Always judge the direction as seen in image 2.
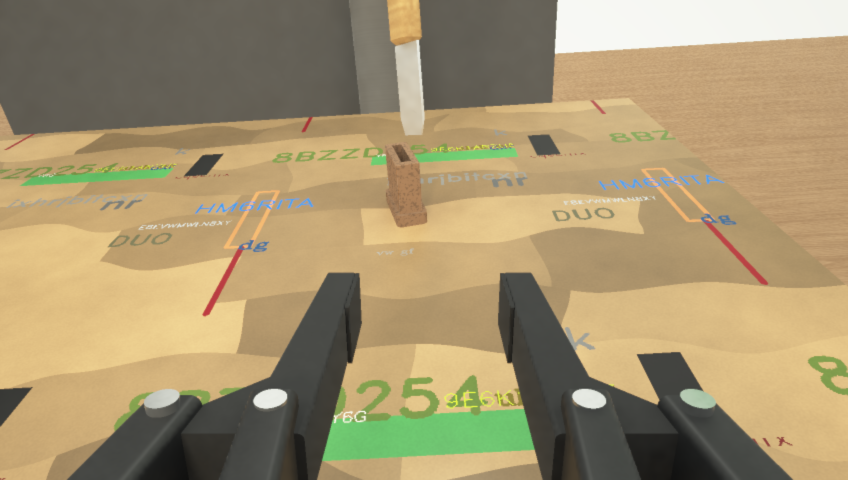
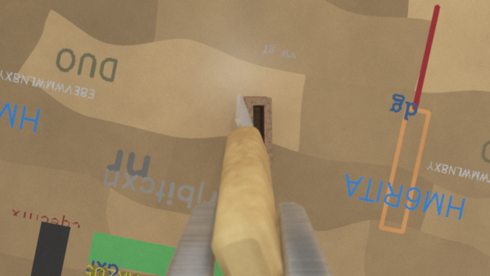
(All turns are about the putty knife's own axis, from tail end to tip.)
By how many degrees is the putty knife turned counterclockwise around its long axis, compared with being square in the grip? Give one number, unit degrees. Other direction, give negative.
+19
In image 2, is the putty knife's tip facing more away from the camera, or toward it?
away
